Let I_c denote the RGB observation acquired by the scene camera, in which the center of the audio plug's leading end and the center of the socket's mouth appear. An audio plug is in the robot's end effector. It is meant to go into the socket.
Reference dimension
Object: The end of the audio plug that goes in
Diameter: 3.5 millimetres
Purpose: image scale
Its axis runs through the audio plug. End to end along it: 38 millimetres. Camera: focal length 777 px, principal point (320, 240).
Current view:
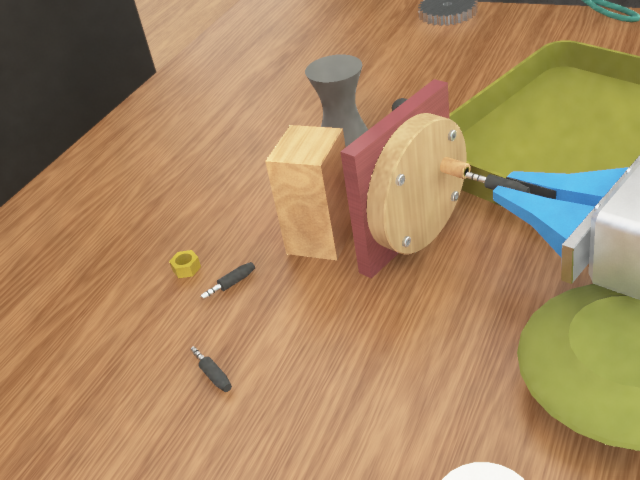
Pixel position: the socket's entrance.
(466, 171)

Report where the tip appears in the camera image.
(466, 174)

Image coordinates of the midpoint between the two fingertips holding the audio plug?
(502, 185)

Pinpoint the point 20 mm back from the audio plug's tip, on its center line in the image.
(497, 183)

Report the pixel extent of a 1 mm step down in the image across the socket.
1.8

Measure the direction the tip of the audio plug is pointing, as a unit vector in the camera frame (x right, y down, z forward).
[-0.74, -0.30, 0.60]

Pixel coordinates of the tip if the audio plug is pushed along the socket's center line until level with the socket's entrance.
(464, 173)

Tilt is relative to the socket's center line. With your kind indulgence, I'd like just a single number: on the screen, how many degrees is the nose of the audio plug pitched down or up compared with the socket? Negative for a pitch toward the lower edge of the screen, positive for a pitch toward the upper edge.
-2°

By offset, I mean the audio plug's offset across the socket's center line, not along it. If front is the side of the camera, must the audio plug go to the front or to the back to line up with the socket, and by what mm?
To the back, 2.0 mm.

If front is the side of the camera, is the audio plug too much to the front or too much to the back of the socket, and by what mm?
Too much to the front, 2.0 mm.

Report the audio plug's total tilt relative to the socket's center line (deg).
2°
